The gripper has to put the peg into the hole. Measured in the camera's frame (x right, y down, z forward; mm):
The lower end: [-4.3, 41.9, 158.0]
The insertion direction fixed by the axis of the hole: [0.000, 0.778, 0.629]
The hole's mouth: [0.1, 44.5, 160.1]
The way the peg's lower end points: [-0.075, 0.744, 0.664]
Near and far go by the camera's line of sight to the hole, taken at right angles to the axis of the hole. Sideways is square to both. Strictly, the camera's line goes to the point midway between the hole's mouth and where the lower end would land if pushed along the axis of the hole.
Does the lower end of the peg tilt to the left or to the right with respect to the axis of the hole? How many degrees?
4.2 degrees left
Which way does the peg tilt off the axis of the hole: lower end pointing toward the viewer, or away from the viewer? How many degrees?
2.9 degrees away
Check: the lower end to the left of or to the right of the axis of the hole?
left
